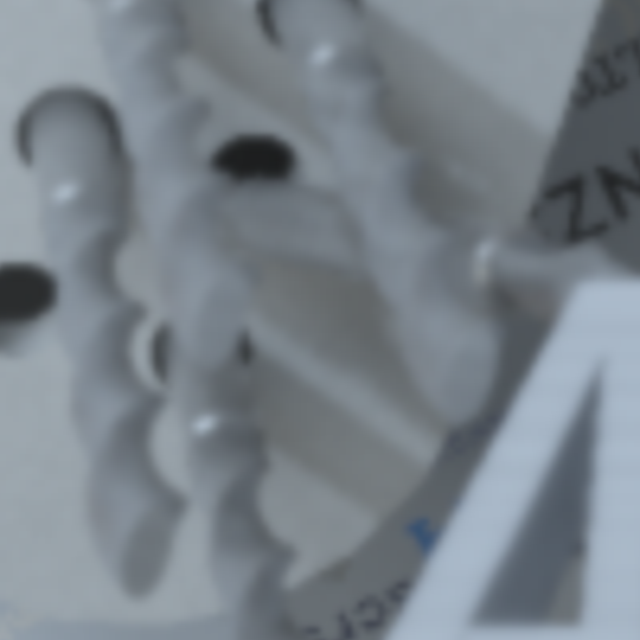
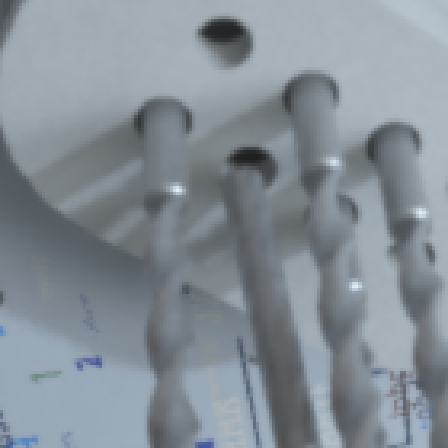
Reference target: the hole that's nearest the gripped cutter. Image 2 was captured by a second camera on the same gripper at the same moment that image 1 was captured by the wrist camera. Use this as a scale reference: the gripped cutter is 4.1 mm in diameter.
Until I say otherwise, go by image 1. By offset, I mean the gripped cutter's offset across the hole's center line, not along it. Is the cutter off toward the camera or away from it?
away
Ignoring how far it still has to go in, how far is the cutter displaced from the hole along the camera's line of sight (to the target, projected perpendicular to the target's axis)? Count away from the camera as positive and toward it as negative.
+1 mm
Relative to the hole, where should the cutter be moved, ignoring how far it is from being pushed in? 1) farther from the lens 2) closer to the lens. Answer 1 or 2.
2
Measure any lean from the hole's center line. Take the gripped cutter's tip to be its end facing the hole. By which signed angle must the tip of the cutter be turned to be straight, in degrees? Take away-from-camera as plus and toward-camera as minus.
-8.6°
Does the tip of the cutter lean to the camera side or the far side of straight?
It leans to the far side, by 8.6°.
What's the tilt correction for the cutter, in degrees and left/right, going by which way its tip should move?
20.3° right
